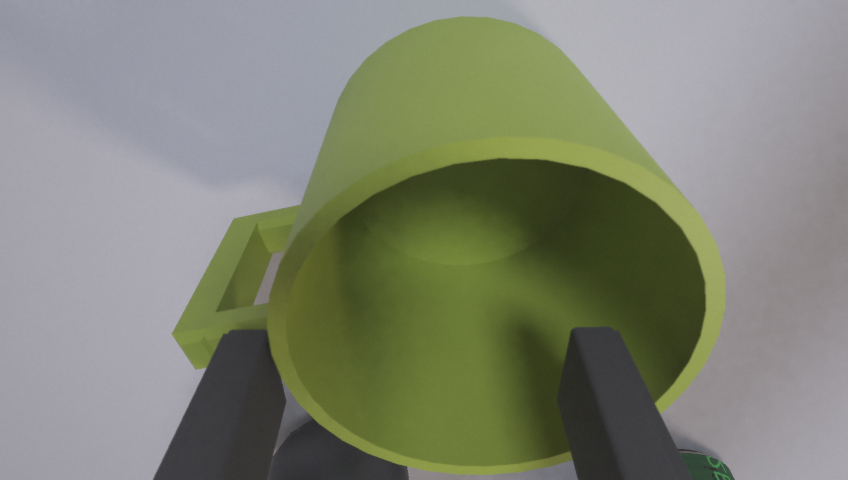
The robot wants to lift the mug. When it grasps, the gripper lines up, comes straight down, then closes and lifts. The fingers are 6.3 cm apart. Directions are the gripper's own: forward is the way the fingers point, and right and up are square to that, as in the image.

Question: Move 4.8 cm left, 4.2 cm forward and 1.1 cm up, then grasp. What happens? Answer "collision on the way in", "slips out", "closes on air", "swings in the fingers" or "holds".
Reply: holds

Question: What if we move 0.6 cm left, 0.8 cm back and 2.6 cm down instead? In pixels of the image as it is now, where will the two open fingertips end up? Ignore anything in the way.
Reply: (263, 469) and (527, 467)

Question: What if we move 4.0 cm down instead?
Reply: (302, 472) and (541, 470)
